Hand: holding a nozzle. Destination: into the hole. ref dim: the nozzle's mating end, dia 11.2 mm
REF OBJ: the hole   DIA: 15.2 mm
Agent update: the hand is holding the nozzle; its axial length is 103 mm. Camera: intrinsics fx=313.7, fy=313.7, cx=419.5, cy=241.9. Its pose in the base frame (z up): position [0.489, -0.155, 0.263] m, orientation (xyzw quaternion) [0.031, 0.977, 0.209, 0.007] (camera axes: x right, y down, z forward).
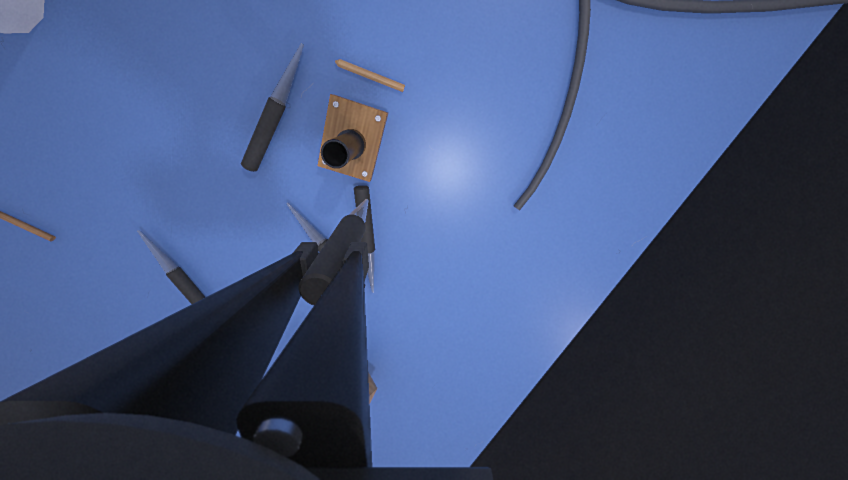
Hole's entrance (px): (334, 154)
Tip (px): (366, 200)
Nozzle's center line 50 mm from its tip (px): (350, 230)
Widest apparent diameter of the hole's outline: 26 px
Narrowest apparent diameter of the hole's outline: 23 px
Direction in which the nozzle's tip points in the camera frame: [0.00, -0.41, 0.91]
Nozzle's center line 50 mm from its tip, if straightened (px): (350, 230)
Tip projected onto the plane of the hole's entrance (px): (369, 196)
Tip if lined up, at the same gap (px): (330, 156)

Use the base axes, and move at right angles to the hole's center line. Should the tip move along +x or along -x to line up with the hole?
+x

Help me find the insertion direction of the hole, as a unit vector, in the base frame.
[0.00, 0.00, -1.00]

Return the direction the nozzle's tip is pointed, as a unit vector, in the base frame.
[0.00, 0.00, -1.00]

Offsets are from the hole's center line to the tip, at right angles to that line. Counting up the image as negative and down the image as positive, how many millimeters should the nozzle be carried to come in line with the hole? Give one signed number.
-27 mm
